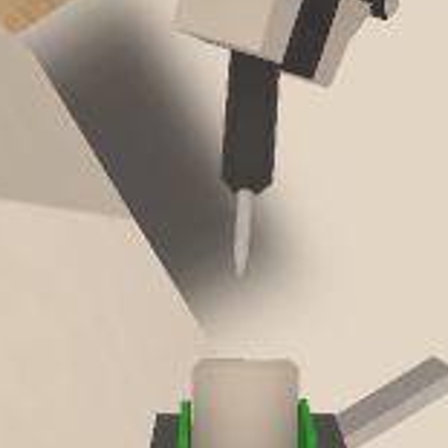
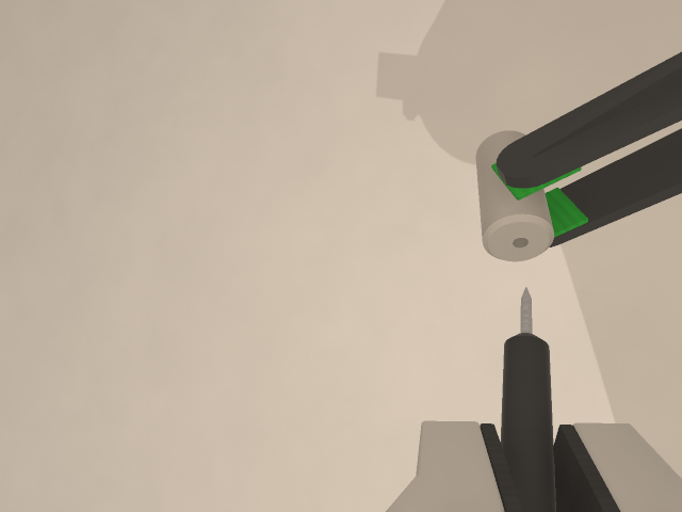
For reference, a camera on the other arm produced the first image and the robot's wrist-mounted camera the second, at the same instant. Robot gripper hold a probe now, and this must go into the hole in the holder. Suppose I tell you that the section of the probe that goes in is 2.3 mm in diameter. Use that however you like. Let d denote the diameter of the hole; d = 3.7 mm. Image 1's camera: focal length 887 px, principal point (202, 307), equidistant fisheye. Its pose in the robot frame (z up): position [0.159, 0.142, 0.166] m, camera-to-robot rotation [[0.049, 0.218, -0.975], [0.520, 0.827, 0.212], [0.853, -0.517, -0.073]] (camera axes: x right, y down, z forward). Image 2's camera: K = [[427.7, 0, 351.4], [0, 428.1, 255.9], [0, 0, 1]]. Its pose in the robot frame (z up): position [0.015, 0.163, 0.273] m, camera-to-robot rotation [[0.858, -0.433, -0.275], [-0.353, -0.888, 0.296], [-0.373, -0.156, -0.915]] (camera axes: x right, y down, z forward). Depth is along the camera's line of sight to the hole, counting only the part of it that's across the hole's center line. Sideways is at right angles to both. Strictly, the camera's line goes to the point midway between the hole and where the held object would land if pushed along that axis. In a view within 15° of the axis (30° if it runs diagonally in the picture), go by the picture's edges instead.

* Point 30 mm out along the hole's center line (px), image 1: (249, 175)
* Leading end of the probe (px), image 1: (239, 276)
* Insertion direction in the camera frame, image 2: [0.14, -0.74, 0.65]
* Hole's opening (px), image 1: (245, 359)
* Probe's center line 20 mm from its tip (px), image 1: (247, 159)
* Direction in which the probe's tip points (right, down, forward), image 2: [0.26, -0.72, 0.64]

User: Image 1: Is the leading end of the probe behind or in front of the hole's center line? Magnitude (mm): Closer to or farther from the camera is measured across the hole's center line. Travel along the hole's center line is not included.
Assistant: Behind, 0.4 mm

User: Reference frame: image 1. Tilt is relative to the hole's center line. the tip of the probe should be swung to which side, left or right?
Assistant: right
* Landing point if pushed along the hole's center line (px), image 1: (237, 359)

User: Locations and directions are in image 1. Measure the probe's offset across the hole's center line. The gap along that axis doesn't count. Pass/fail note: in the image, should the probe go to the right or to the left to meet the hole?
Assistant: To the right
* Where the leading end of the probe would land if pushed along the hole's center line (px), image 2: (519, 246)
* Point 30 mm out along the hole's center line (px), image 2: (537, 346)
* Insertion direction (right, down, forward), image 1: [-0.03, 1.00, -0.05]

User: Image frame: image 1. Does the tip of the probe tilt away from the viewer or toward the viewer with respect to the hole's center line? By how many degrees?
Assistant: Toward, 6°

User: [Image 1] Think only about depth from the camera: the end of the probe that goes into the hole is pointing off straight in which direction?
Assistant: Toward the camera
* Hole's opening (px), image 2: (520, 242)
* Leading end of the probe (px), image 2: (526, 287)
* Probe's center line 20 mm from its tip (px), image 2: (526, 362)

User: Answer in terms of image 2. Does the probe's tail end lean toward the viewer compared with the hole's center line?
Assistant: Yes

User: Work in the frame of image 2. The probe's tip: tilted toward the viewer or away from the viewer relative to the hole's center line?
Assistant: Away
